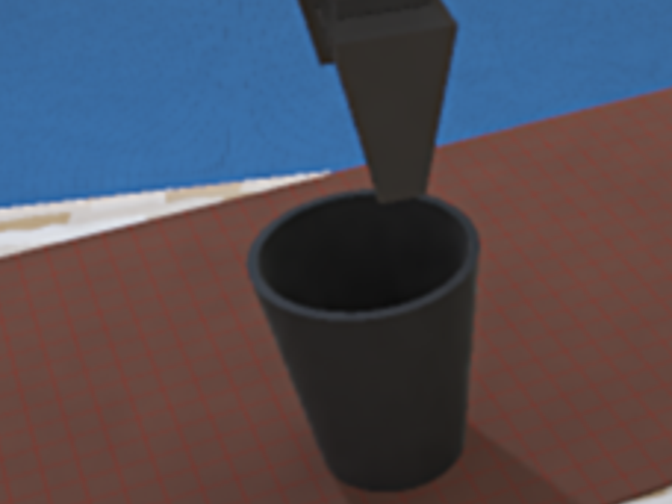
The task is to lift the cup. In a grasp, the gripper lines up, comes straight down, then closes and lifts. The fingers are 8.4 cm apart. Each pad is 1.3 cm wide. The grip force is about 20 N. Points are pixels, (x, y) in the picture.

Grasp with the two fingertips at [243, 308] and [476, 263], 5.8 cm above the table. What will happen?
It's held firmly, and lifts cleanly.
